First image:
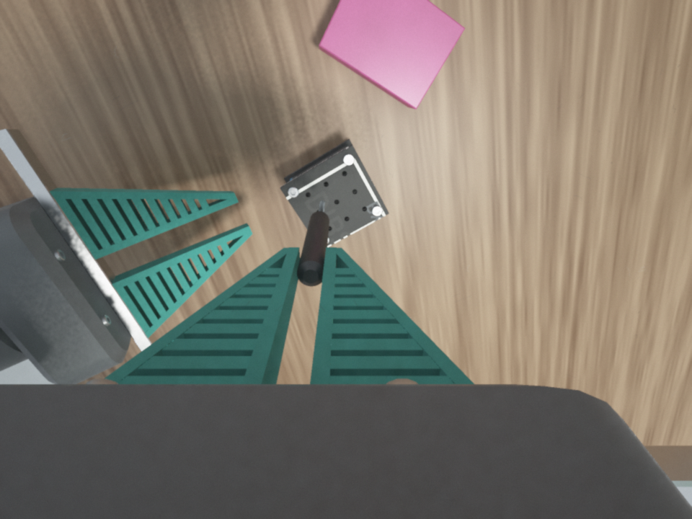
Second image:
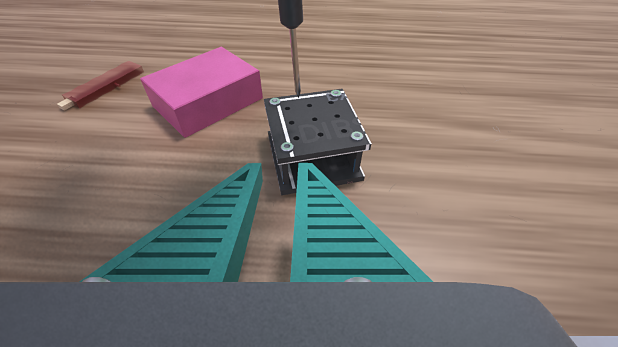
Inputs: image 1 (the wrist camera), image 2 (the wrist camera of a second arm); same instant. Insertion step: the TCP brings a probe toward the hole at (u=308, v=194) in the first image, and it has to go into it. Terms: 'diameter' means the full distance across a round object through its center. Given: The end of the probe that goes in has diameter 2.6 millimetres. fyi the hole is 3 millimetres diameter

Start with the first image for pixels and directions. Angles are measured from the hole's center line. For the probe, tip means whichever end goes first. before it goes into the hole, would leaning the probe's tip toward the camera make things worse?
no

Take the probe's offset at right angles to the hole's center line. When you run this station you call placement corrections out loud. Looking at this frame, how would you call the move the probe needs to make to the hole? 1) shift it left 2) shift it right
1

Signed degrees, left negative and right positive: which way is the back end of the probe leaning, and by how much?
-2°

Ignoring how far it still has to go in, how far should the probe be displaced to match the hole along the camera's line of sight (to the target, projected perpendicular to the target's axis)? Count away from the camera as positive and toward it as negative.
+2.0 mm

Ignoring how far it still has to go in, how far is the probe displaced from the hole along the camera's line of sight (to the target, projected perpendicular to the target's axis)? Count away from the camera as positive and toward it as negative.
-2.0 mm
